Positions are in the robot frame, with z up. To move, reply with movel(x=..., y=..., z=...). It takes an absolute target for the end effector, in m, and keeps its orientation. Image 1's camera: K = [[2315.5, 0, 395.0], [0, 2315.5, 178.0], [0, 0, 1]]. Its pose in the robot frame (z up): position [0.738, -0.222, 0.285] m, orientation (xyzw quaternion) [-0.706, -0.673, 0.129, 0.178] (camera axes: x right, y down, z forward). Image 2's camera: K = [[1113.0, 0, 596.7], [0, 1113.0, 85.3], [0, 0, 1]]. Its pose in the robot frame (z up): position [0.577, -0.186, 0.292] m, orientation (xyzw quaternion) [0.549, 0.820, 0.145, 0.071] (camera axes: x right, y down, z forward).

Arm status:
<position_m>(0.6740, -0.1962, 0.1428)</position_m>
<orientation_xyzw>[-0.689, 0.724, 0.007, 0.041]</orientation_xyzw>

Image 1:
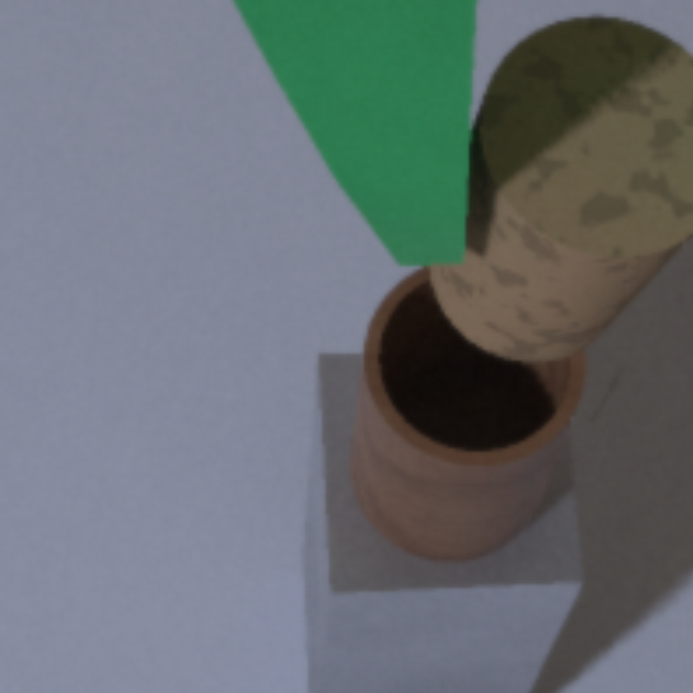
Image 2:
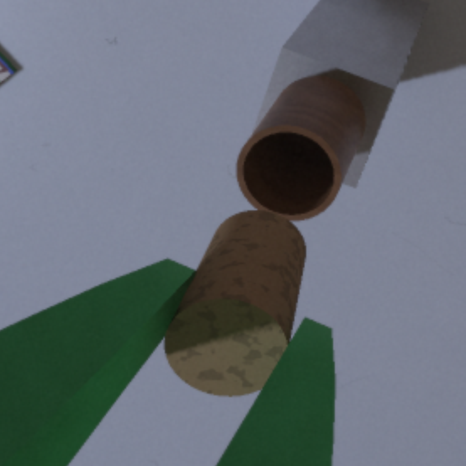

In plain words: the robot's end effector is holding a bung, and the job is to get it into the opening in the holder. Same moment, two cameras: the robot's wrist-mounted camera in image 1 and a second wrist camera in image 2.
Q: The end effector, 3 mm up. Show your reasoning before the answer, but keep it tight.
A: Now at (0.6740, -0.1962, 0.1428)
Move by (0.0000, 0.0000, 0.0030)
x: 0.6740 + 0.0000 = 0.6740
y: -0.1962 + 0.0000 = -0.1962
z: 0.1428 + 0.0030 = 0.1458
Answer: movel(x=0.6740, y=-0.1962, z=0.1458)
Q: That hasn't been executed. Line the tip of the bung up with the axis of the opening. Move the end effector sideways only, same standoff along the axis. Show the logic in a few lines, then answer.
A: Now at (0.6740, -0.1962, 0.1428)
Move by (-0.0022, -0.0015, 0.0000)
x: 0.6740 - 0.0022 = 0.6718
y: -0.1962 - 0.0015 = -0.1977
z: 0.1428 + 0.0000 = 0.1428
Answer: movel(x=0.6718, y=-0.1977, z=0.1428)
